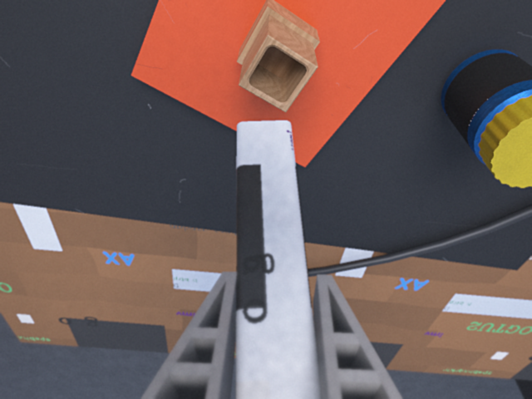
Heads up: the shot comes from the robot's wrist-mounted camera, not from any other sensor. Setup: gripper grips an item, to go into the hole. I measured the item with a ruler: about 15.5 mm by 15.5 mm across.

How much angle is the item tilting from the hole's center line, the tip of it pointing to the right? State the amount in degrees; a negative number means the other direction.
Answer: -4

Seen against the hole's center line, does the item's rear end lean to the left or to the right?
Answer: Right

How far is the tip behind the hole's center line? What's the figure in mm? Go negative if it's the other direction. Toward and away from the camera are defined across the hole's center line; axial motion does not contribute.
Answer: +5.4

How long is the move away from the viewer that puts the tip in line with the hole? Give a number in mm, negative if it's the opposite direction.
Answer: -5.4

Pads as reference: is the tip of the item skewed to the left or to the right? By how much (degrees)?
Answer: Left, 5°

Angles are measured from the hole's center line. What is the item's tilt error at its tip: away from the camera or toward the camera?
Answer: The tip is off by 15° toward the camera.

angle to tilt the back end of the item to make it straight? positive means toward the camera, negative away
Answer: +15°

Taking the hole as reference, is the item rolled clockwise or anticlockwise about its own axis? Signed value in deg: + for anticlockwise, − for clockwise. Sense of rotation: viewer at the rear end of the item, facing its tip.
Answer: +31

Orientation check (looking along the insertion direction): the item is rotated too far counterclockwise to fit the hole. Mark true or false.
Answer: True

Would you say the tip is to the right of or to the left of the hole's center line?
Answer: Left

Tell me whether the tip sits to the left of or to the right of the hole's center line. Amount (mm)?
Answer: Left, 3.8 mm

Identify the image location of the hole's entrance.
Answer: (277, 76)

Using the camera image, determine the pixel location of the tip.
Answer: (264, 138)

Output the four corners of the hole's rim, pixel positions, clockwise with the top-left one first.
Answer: (270, 44), (309, 69), (284, 105), (246, 83)

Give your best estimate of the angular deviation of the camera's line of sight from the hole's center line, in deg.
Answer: 22°

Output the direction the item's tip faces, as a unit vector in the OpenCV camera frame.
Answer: [-0.04, -0.83, 0.56]

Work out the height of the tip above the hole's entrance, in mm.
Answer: 33.2 mm

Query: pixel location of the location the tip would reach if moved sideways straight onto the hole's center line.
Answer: (277, 123)

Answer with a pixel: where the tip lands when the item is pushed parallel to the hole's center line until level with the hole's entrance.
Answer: (266, 90)
